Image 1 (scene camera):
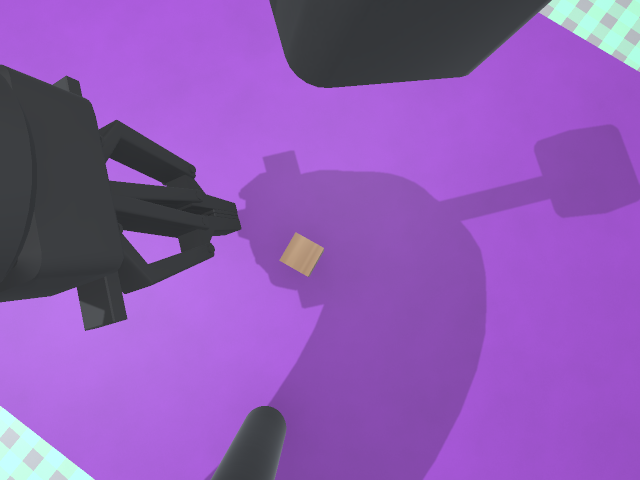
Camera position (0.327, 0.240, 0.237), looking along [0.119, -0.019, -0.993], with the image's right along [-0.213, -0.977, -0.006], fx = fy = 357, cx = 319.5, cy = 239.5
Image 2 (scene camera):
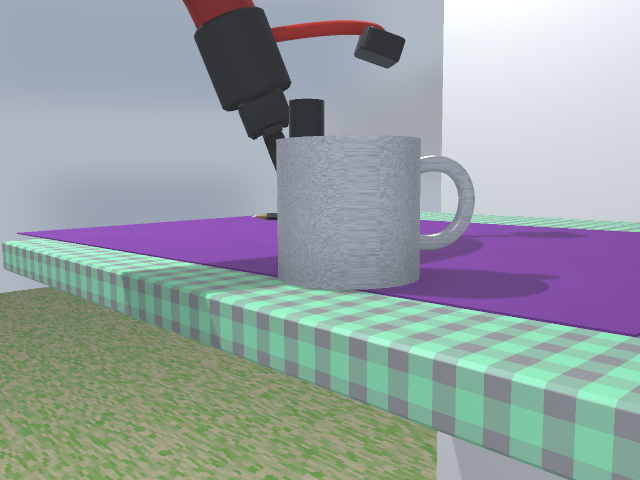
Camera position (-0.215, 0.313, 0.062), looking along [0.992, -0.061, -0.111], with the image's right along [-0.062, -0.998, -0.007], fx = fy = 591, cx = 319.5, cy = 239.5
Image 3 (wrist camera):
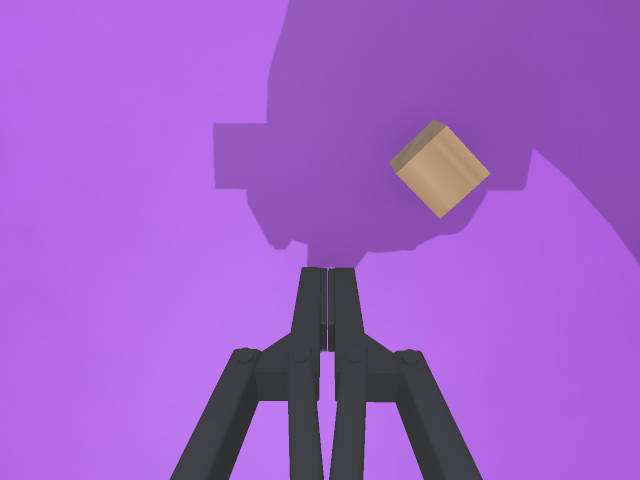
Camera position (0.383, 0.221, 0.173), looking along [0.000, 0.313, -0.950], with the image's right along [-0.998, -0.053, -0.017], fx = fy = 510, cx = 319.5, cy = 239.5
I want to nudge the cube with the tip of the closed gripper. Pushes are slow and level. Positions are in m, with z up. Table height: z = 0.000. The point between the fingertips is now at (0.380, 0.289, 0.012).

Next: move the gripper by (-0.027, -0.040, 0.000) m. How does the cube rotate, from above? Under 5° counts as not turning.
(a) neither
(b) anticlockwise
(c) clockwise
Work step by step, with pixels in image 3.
The push goes from (327, 282) to (420, 168).
In image 3, it goes mostly up.
The center of mass is at (436, 167).
The push's line passes left of the center of mass.
Pushing up, left of the center of mass, turns it clockwise.
Answer: c
